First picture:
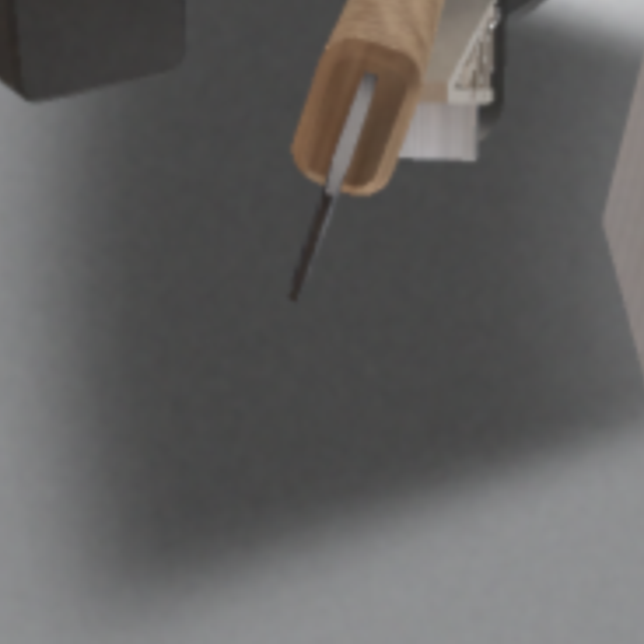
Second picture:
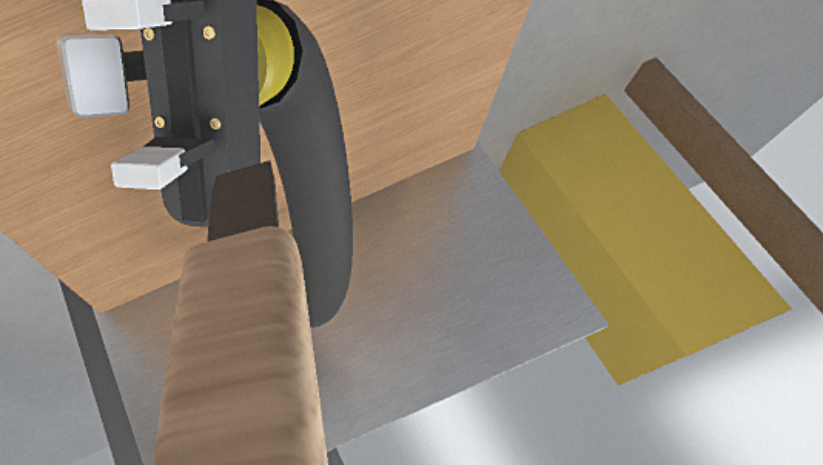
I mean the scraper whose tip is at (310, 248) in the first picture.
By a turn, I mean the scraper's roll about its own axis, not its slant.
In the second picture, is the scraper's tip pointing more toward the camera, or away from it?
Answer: Away
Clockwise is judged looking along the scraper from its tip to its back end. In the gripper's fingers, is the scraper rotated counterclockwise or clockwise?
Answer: Clockwise
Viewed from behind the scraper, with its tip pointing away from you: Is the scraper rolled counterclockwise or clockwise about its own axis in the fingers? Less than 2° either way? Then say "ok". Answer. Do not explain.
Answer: Counterclockwise
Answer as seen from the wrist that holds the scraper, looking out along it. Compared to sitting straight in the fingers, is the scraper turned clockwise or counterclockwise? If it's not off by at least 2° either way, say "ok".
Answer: Counterclockwise
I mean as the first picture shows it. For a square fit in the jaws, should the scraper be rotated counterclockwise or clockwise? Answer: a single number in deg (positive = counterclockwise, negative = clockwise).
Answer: 18
